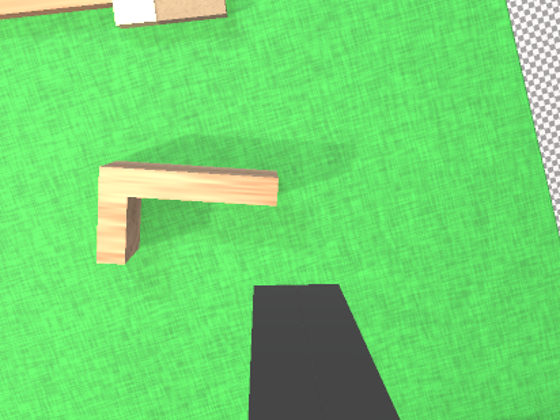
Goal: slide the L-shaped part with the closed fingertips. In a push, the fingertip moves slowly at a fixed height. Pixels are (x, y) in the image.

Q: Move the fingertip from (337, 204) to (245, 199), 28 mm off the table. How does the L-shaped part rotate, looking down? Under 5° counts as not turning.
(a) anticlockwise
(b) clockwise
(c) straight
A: c
